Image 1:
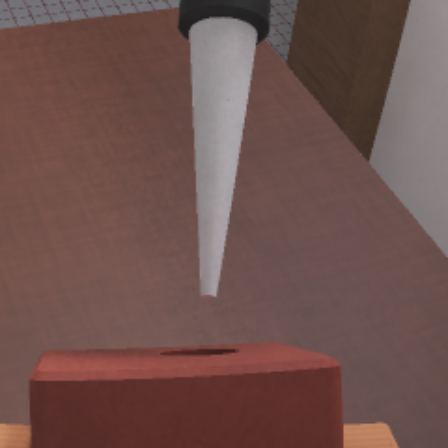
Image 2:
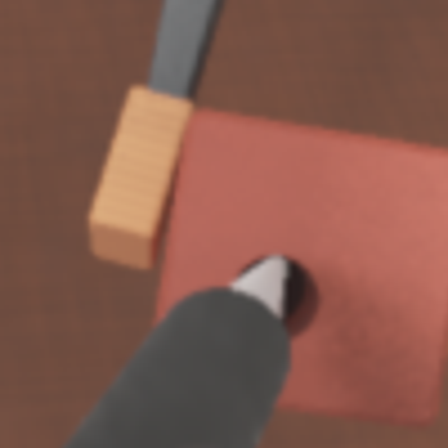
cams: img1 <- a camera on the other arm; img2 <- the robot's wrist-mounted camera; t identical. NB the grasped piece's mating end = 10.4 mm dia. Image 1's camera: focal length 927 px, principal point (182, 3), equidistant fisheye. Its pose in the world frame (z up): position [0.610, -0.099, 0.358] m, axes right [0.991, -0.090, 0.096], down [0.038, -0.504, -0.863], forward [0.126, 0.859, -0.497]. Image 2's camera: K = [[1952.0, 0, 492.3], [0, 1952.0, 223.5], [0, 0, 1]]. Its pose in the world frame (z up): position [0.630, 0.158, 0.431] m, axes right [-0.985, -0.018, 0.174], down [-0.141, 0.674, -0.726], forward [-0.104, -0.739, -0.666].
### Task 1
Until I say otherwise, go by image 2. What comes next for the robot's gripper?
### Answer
Swing the grasped piece's rear end 9.1 degrees right and 10.9 degrees up in the image, pivoting on its tip. Move the grasped piece 4.6 mm down in the image. Then guide it straight in.

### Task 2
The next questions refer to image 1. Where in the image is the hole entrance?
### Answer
(200, 352)

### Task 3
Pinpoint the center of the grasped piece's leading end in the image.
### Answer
(208, 296)

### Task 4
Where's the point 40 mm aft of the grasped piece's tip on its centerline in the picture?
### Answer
(223, 37)

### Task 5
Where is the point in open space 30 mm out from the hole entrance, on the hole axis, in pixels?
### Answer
(192, 143)

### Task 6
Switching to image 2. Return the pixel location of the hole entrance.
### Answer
(275, 299)

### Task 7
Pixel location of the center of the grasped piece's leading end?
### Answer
(276, 264)

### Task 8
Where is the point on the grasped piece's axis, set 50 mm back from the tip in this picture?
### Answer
(208, 377)

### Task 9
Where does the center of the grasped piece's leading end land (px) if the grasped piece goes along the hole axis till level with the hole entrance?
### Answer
(274, 262)

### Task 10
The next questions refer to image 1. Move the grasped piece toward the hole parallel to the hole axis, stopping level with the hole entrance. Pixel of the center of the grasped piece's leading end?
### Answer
(210, 354)

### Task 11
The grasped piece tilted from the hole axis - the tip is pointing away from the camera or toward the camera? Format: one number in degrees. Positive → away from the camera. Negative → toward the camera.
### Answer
-13.2

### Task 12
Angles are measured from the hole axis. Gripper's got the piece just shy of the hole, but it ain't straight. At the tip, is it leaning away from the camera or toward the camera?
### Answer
Toward
